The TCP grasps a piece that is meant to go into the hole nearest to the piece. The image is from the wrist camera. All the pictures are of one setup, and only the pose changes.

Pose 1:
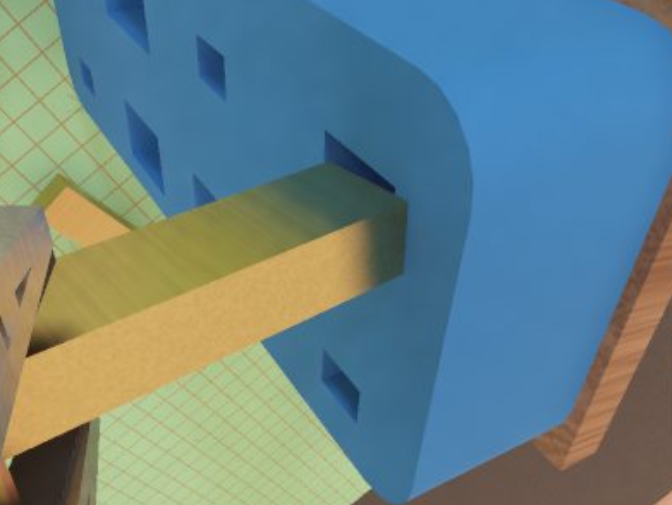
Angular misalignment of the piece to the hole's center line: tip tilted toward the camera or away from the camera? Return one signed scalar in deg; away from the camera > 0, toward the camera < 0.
6
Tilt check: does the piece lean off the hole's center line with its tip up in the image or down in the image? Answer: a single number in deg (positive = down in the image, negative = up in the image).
-3
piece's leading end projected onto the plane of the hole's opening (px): [373, 213]
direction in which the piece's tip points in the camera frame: [0.81, -0.39, 0.43]

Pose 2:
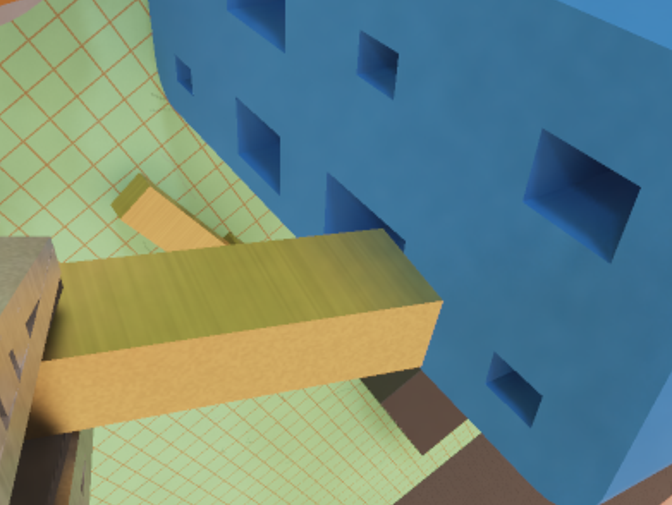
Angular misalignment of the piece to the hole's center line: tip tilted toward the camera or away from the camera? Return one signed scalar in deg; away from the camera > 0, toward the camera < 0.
0
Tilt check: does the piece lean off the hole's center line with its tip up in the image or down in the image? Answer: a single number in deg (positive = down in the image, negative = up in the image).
11
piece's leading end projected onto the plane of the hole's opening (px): [559, 235]
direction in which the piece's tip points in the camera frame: [0.93, -0.15, 0.34]
